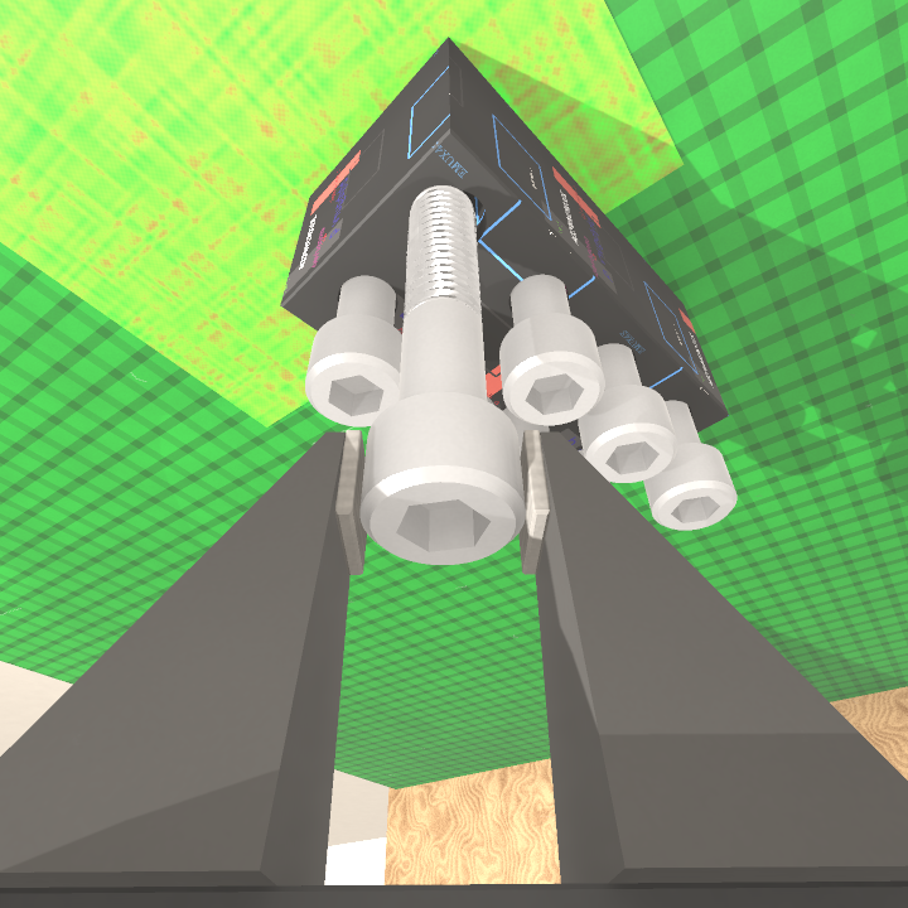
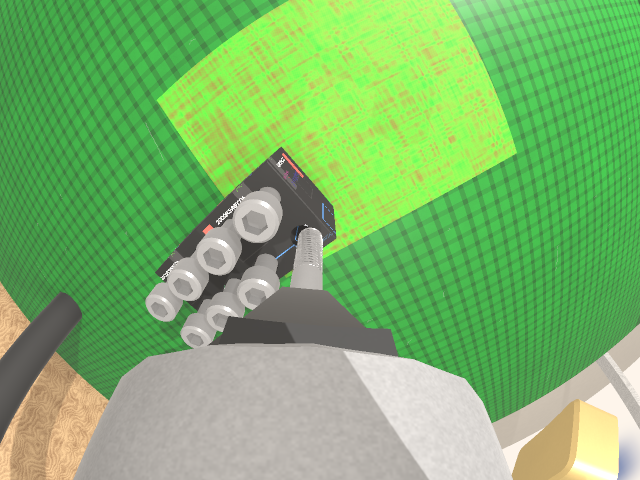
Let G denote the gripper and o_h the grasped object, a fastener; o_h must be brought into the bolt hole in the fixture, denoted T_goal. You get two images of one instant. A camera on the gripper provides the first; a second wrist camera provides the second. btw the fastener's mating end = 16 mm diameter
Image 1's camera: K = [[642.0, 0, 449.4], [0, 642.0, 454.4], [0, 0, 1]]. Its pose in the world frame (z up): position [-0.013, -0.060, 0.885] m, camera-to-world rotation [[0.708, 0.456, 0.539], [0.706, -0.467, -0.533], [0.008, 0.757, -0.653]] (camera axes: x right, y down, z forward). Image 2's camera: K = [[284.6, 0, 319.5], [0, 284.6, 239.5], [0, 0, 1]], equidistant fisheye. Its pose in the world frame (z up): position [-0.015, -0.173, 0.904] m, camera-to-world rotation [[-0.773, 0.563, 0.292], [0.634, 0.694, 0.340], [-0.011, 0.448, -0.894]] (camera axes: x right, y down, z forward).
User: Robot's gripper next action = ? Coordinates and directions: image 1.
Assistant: Move the fastener 2.7 mm right and 5.4 mm farther from the camera. Then guide it straight in.
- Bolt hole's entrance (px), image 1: [453, 221]
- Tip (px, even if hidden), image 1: [442, 215]
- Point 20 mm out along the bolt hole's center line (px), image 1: [454, 266]
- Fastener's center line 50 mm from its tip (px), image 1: [442, 351]
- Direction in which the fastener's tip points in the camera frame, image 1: [-0.01, -0.76, 0.65]
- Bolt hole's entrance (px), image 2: [302, 236]
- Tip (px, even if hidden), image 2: [310, 238]
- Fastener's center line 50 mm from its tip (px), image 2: [306, 283]
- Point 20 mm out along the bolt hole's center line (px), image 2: [300, 251]
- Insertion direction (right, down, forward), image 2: [0.01, -0.45, 0.89]
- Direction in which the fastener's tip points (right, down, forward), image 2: [0.01, -0.45, 0.89]
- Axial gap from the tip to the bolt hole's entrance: 6.6 mm
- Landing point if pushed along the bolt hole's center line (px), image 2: [311, 233]
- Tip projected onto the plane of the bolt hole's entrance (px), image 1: [442, 201]
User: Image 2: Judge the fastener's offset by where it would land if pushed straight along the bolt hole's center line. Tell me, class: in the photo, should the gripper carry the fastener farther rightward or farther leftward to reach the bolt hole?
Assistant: It should carry it farther leftward.
